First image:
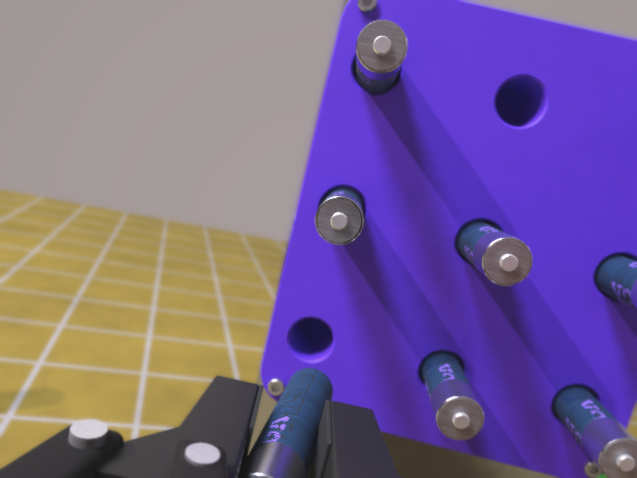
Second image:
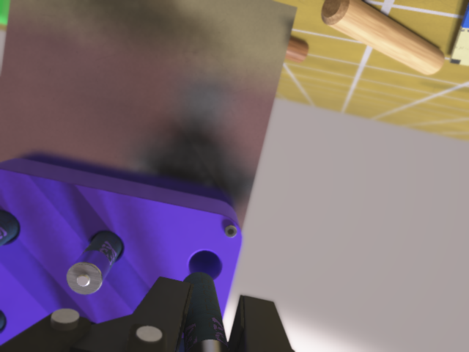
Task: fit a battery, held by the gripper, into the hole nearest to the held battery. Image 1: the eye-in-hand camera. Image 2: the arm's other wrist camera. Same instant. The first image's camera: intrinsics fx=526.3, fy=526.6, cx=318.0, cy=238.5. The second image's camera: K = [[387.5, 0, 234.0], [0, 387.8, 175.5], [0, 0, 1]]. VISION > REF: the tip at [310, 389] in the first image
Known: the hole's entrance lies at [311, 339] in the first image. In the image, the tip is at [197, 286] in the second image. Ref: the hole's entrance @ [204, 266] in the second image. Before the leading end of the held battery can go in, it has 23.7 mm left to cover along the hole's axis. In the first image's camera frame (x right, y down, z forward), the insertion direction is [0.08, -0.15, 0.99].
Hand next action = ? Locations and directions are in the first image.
Tilt the battery's tail end 5.0° right, pivoting on its tip. Shift the battery 2.8 mm left and 3.0 mm toward the camera. Then guide it straight in.
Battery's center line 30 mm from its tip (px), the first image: [280, 458]
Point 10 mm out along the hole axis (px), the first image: [307, 352]
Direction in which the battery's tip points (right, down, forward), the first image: [0.16, -0.12, 0.98]
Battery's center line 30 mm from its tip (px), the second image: [206, 348]
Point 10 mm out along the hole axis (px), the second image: [204, 277]
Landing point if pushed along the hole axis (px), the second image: [199, 257]
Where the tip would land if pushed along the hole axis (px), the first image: [318, 352]
